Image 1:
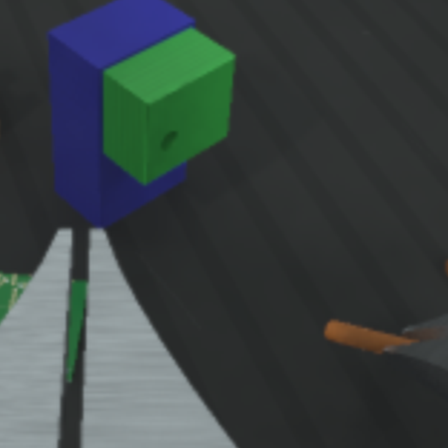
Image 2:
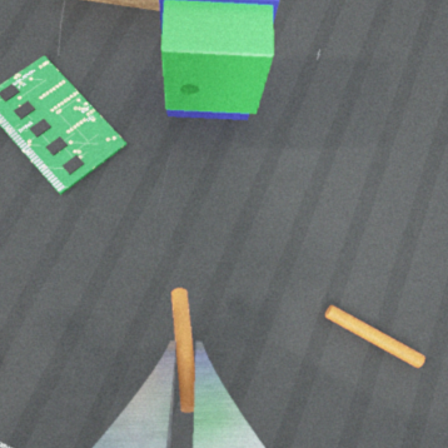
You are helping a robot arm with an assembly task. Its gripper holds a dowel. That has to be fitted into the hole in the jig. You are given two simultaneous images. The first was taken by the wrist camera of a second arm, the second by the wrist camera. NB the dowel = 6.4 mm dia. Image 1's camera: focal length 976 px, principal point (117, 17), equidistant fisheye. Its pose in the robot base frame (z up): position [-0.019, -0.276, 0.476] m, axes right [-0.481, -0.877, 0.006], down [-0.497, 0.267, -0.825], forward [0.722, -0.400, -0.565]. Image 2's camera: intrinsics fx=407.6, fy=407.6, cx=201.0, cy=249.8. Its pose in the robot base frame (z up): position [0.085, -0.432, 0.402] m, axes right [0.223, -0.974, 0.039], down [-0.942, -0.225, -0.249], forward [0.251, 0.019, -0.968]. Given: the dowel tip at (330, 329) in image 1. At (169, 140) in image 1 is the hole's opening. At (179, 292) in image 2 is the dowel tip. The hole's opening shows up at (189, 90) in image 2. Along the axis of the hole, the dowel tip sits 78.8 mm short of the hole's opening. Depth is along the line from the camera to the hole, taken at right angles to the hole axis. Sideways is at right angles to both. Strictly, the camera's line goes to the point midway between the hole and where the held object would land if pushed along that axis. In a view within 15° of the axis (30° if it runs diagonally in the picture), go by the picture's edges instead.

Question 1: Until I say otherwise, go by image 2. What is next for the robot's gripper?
Swing the dowel's rear end 6.5° to the left and 23.5° away from the viewer, pivoting on its tip. Shift the dowel 1.3 mm to the right and 26.5 mm toward the viewer. Then guide it straight in.
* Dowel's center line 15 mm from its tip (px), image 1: (370, 340)
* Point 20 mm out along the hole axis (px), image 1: (210, 171)
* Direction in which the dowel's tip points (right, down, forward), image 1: [-0.68, -0.03, 0.73]
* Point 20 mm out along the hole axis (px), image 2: (188, 134)
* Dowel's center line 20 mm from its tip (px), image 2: (183, 336)
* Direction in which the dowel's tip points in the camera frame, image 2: [-0.11, -0.79, 0.61]
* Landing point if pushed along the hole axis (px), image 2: (185, 125)
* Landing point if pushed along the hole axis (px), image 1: (162, 198)

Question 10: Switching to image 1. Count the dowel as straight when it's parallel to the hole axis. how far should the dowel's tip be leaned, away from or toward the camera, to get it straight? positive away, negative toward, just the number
-15.1°

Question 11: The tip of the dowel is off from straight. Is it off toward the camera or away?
away
